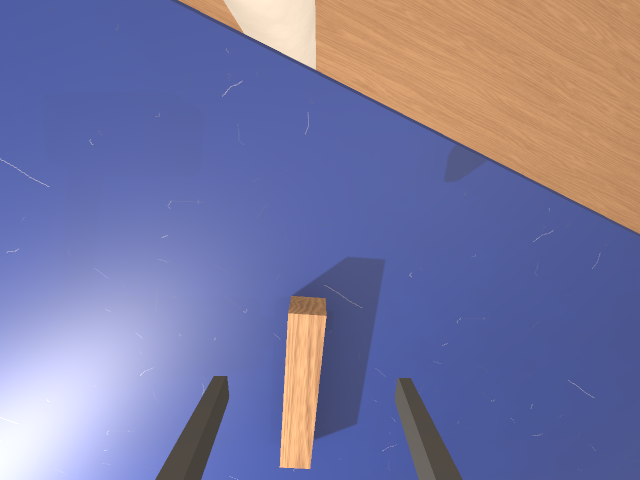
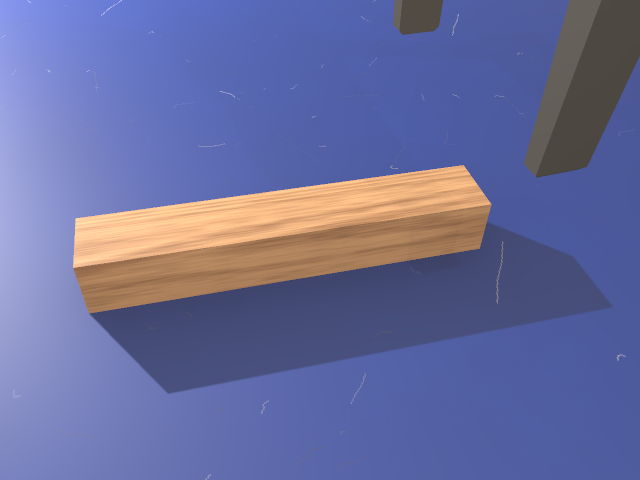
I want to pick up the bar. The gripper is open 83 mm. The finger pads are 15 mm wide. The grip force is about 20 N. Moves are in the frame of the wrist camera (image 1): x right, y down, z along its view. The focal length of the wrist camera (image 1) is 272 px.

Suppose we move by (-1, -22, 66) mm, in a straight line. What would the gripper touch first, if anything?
The table

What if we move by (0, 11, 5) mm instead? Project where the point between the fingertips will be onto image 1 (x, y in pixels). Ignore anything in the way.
(312, 403)

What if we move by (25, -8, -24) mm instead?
(372, 399)

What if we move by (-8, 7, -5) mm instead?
(296, 407)

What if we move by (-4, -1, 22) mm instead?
(306, 364)

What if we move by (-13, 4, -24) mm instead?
(278, 428)

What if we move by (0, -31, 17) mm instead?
(313, 314)

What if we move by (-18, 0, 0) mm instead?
(275, 386)
